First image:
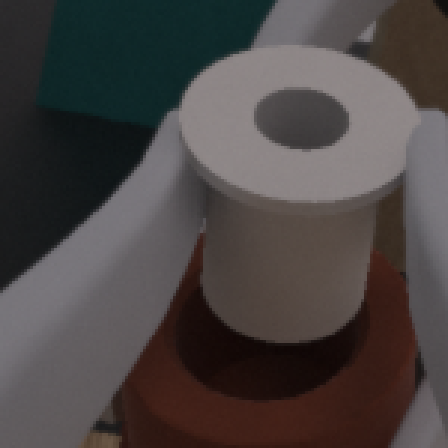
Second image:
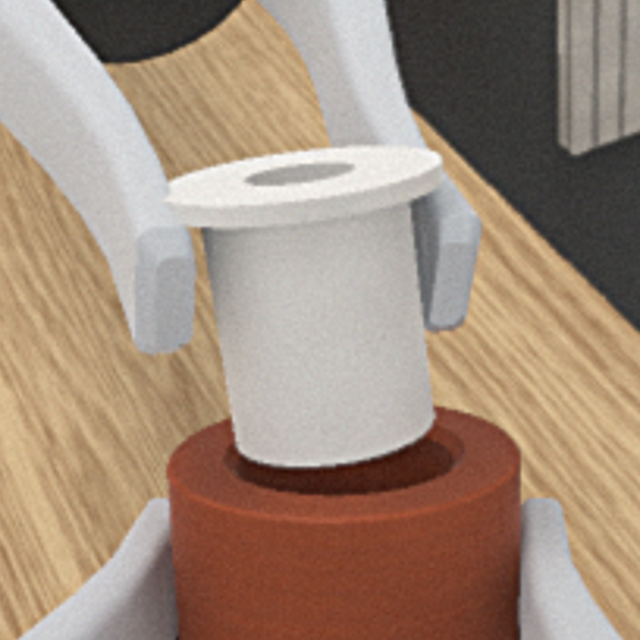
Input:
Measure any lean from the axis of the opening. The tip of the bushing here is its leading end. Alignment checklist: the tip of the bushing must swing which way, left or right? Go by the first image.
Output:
right
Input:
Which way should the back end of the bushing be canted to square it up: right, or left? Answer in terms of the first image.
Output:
It should be canted left.
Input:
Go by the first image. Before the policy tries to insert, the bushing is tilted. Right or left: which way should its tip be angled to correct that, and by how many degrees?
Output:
Right, 6 degrees
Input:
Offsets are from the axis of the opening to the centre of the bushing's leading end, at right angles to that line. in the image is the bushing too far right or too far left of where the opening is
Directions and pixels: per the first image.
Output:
too far right
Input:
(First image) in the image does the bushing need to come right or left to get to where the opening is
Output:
left
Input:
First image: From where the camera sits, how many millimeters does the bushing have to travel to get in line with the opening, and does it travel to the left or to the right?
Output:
2 mm, to the left
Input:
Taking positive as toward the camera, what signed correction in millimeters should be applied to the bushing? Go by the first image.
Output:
+3 mm
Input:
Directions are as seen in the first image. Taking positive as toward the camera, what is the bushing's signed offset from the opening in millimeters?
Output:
-3 mm
